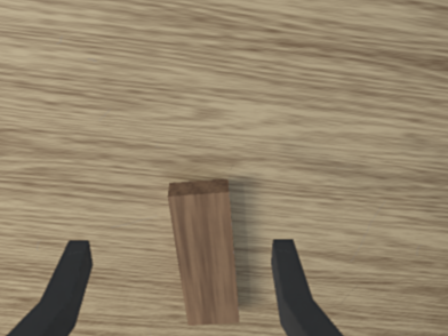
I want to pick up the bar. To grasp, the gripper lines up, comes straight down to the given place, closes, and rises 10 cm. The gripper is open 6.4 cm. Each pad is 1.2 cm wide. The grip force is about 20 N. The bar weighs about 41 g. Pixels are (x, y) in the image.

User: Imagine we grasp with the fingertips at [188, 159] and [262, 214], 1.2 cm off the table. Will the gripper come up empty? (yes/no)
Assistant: yes
